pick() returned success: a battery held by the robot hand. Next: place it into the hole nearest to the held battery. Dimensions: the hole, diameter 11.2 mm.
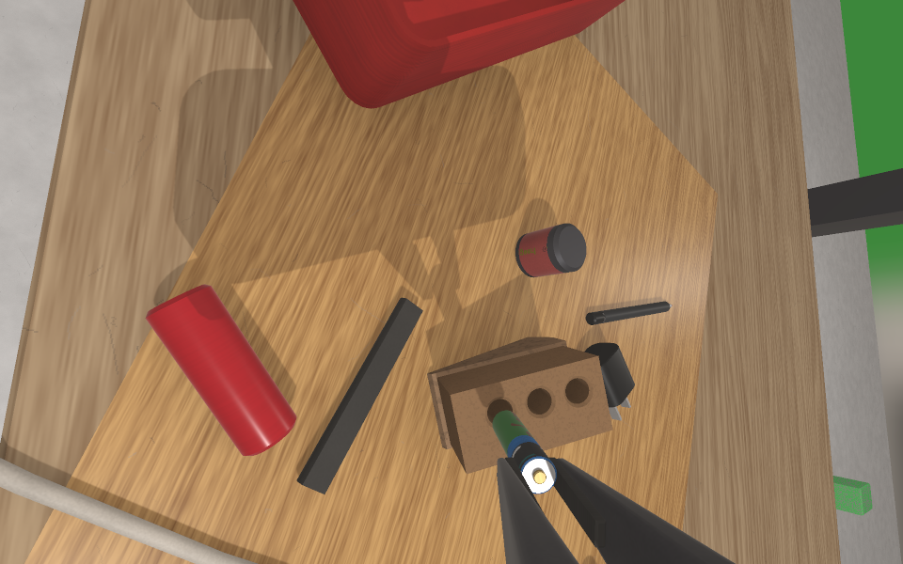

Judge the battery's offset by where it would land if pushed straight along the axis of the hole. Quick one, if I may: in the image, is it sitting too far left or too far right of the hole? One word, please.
left

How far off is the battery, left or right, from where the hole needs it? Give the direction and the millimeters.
2.4 mm left

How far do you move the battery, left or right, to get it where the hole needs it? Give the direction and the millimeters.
2.4 mm right

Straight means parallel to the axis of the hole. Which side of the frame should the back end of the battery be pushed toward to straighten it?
Right
